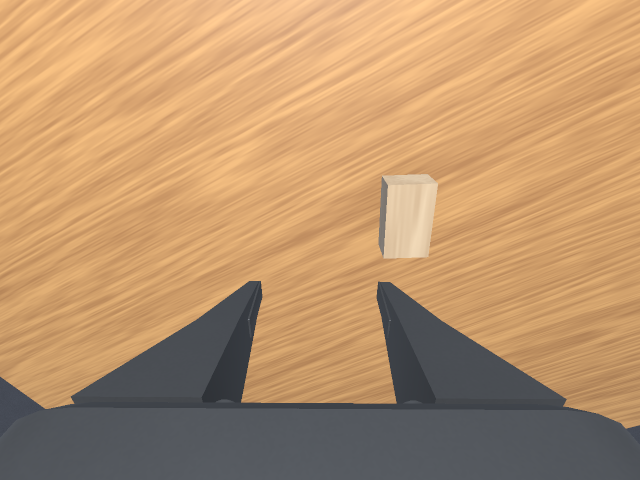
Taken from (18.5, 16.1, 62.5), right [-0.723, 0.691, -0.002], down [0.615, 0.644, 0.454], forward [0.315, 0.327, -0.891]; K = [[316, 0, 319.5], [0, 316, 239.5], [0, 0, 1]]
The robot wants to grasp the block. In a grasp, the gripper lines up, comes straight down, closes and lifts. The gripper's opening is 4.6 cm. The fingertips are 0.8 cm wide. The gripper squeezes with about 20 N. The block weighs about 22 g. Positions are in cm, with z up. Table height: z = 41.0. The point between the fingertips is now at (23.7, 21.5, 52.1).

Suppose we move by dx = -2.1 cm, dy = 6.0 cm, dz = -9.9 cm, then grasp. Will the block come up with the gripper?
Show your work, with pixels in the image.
Open fingertips: (366, 239) and (430, 240)
Their height above the table: 1.2 cm
Way in: clear.
The fingers overlap it by 1.0 cm from their tips.
Width at the pads: 3.0 cm
Once gripped, the pads press on it head-on.
Weight: about 22 g
Center of mass: (405, 216), 1.8 cm horizontally from the middle of where it's gripped
The pads can hold that.
Answer: Yes.

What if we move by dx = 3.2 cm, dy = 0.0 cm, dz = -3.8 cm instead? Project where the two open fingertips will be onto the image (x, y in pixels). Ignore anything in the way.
(233, 281) and (319, 281)

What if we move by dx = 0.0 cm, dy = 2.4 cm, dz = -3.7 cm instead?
(307, 275) and (394, 275)

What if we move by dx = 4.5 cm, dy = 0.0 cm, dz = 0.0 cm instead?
(194, 346) and (298, 346)
